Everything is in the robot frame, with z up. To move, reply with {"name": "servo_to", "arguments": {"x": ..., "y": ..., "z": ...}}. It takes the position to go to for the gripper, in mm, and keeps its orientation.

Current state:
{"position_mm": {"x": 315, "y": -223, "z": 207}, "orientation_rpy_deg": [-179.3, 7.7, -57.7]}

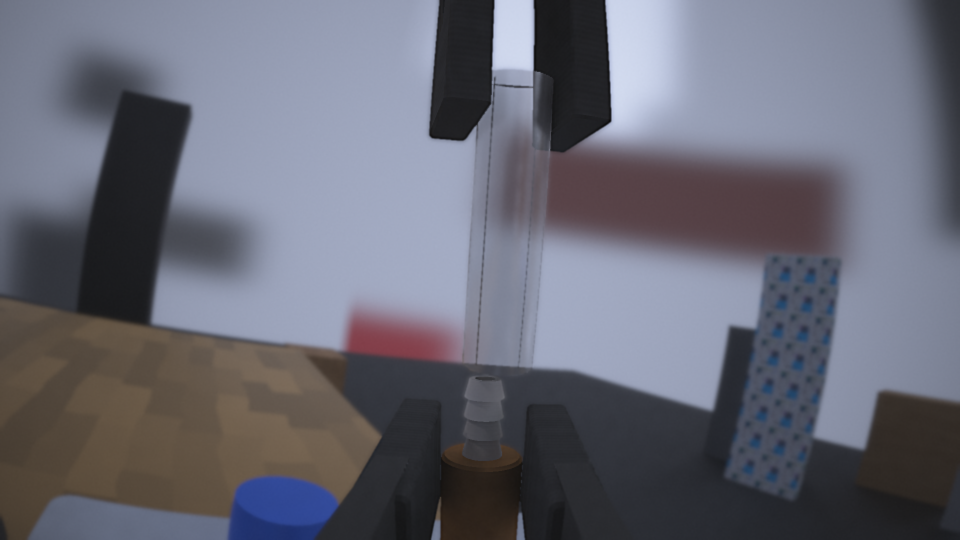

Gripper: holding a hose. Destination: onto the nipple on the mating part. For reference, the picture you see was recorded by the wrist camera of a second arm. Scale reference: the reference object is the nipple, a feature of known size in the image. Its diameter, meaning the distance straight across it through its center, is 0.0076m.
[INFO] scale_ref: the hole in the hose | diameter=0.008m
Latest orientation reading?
[-179.3, 7.7, -57.7]
